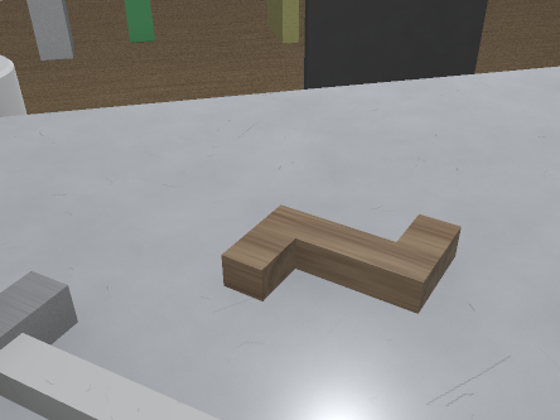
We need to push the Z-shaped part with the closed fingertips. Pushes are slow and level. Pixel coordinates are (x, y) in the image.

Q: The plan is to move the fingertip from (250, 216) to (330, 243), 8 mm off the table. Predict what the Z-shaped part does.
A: It slides, and turns clockwise by about 15° (seen from above).
